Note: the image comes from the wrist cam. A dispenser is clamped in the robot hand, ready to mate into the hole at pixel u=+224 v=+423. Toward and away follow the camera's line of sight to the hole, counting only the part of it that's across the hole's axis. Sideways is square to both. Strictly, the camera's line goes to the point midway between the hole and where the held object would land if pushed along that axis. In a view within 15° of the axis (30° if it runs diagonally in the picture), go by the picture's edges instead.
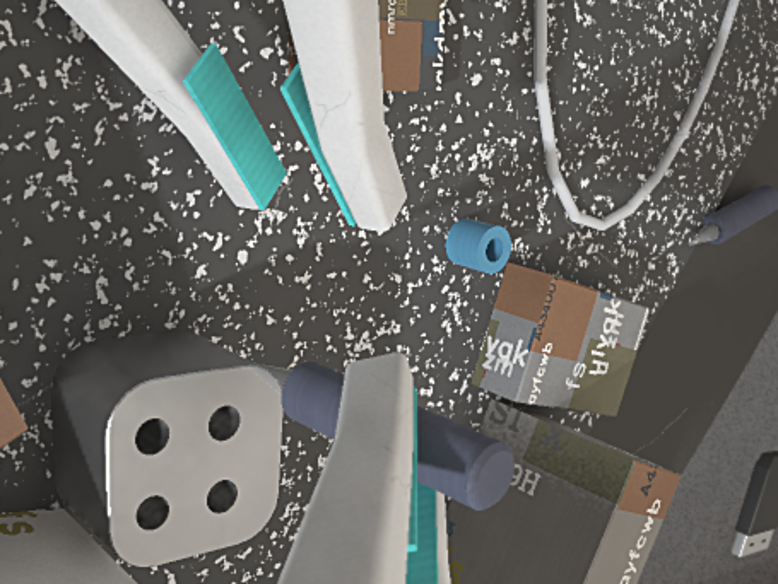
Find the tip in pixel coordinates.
(250, 365)
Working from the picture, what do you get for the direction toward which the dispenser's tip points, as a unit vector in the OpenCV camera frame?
[-0.72, -0.31, 0.62]
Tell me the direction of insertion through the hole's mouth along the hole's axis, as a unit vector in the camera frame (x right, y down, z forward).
[-0.66, -0.31, 0.68]
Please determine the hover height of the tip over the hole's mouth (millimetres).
6.6
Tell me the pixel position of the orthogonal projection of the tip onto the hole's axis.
(241, 434)
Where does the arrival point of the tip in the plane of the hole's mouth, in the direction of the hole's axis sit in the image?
(233, 356)
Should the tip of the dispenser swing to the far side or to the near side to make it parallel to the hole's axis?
Far side
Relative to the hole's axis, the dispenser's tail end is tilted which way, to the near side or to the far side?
Far side
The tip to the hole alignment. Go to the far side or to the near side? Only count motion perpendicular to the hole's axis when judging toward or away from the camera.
Far side
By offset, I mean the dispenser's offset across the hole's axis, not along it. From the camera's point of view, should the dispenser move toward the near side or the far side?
Toward the far side.
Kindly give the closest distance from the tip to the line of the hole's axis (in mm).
13.9
